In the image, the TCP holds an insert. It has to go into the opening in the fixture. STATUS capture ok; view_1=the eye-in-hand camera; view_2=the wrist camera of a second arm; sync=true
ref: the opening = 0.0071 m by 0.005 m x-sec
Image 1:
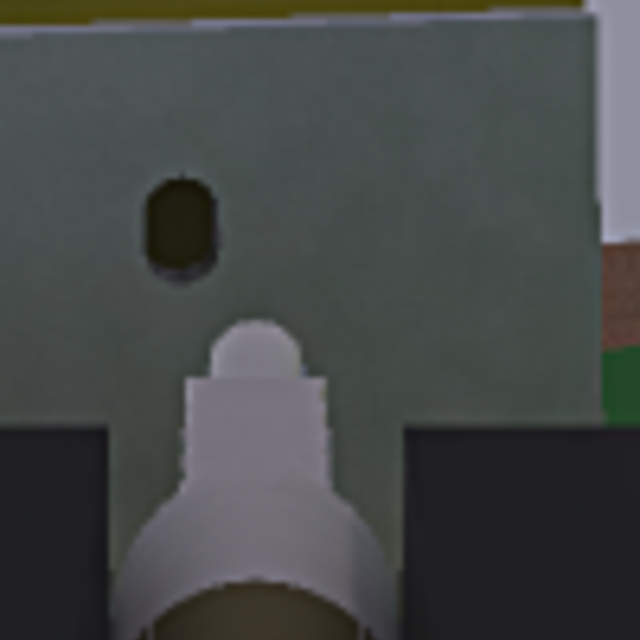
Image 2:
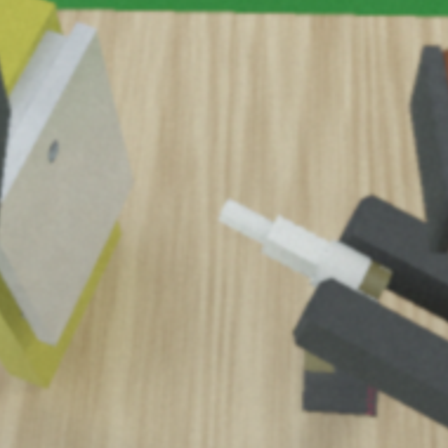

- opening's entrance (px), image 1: [181, 231]
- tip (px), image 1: [256, 382]
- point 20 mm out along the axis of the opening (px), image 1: [204, 289]
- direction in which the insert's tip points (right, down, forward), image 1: [0.00, -0.21, 0.98]
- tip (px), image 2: [224, 209]
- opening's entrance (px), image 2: [53, 151]
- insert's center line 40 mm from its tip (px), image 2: [380, 293]
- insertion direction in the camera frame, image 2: [-0.93, -0.30, 0.22]
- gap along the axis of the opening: 0.0436 m
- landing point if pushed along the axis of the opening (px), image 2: [54, 149]
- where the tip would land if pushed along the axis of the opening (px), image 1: [192, 231]
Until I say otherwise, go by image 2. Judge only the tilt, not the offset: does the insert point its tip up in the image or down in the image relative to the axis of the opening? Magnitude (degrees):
up, 8°
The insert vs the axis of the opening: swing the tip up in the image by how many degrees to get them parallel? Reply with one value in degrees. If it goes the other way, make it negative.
-8
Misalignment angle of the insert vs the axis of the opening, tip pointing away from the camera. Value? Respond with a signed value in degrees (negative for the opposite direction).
-6
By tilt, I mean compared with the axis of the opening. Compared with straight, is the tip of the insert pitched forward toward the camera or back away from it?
The tip is pitched forward toward the camera.
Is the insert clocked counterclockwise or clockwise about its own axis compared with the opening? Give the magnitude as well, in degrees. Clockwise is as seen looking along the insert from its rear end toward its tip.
clockwise, 1°
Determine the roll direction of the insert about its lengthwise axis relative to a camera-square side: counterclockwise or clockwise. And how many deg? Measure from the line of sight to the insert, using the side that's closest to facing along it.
Hard to tell from this view: probably between 27° clockwise and 11° counterclockwise. I'd look again from closer, or from another side.
